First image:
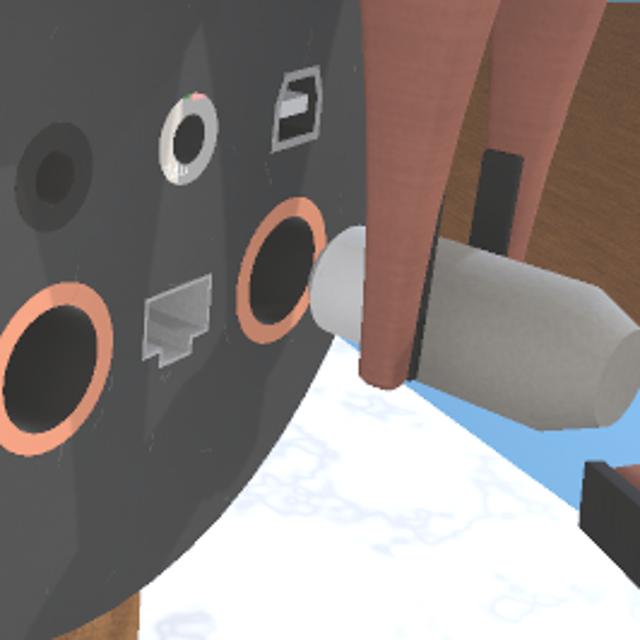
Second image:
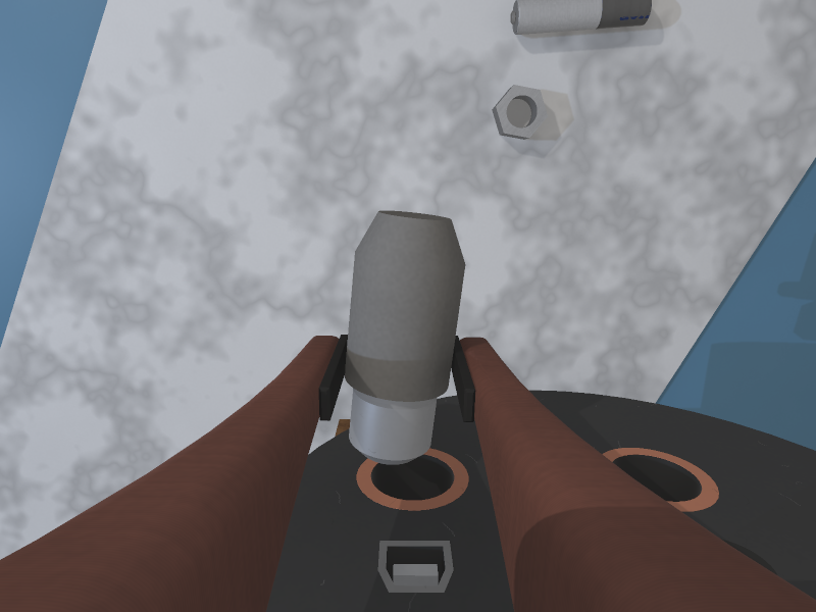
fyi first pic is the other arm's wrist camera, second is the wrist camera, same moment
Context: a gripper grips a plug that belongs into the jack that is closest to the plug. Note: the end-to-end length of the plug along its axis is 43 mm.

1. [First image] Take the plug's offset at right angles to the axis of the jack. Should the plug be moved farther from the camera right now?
No
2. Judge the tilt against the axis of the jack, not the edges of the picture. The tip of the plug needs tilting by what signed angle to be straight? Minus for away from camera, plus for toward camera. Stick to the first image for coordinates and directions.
+5.2°
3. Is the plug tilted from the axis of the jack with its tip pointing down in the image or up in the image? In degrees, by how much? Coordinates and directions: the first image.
1.9° up
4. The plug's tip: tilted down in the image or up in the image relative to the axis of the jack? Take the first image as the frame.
Up
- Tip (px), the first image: (333, 274)
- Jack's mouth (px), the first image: (282, 271)
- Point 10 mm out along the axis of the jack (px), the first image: (343, 291)
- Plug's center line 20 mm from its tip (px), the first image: (455, 318)
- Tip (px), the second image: (388, 448)
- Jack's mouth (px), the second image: (412, 475)
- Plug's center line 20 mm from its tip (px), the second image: (400, 346)
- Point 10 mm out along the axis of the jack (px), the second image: (413, 426)
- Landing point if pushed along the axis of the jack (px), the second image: (388, 474)
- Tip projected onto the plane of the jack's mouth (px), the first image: (300, 264)
